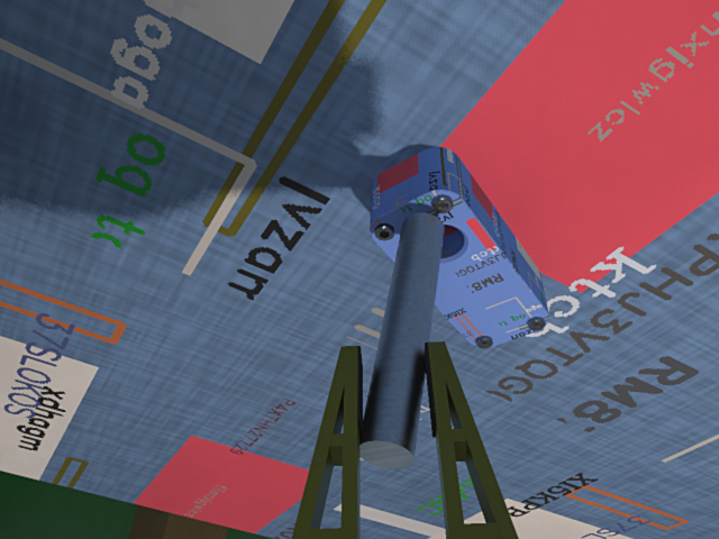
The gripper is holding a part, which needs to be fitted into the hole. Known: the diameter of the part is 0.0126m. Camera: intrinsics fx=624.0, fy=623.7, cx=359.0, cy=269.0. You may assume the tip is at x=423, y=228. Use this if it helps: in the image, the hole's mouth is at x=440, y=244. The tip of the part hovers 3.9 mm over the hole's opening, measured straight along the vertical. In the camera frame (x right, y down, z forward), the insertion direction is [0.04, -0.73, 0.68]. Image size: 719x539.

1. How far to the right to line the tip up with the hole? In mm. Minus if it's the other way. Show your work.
Tip at x=423, y=228, hole at x=440, y=244
Gap along the axis ≈ 3.9 mm
Pushed straight in, it lands at x=422, y=219
Its miss has a component of 16.5 px to the left
Scale that way ≈ 3.29 px/mm
Offset = 16.5 / 3.29 = 5.0 mm
Answer: +5.0

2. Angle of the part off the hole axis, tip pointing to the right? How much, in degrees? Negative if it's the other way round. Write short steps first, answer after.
Tip at x=423, y=228
50 mm back along its center line: x=399, y=368
If it were straight, that would be at x=429, y=370
The difference has a component of 29.9 px to the left
At about 4.13 px/mm, that's 29.9 / 4.13 = 7.2 mm
Its back end leans asin(7.2 / 50) = 8° that way, so its tip points to the right
Answer: +8

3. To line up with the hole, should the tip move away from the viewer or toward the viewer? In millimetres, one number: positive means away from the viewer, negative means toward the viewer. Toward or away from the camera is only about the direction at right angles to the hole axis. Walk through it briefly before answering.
Tip at x=423, y=228, hole at x=440, y=244
Gap along the axis ≈ 3.9 mm
Pushed straight in, it lands at x=422, y=219
Its miss has a component of 25.8 px toward the viewer
Scale that way ≈ 2.37 px/mm
Offset = 25.8 / 2.37 = 10.9 mm
Answer: +10.9
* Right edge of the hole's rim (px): x=465, y=242
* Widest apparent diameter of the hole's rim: 48 px
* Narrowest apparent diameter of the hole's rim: 34 px
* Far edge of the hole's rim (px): x=441, y=261
